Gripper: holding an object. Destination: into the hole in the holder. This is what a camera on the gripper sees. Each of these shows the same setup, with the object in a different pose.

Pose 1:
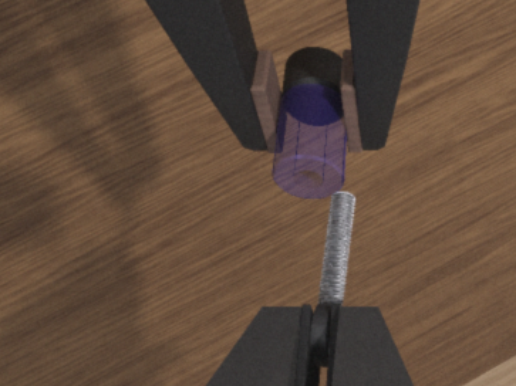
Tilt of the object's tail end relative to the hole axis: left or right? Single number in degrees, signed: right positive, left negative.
-3
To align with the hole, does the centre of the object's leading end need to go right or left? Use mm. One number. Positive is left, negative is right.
6
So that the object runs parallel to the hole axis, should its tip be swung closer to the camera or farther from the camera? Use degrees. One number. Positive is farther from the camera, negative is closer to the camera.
7

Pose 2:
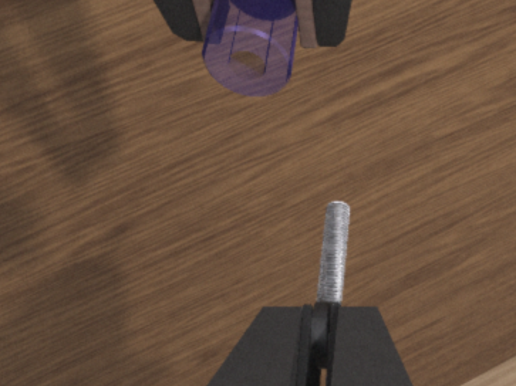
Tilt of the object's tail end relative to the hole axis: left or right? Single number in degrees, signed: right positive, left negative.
-1
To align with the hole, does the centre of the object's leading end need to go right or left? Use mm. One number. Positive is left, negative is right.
15
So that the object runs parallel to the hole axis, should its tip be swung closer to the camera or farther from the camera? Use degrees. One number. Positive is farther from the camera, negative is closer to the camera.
0

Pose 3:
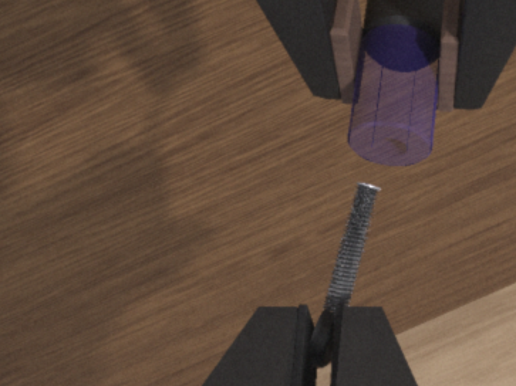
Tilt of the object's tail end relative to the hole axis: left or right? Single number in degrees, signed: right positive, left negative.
-8
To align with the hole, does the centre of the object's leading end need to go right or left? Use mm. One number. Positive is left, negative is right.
-2
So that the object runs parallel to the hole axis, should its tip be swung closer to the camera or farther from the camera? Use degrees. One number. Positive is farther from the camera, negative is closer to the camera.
24
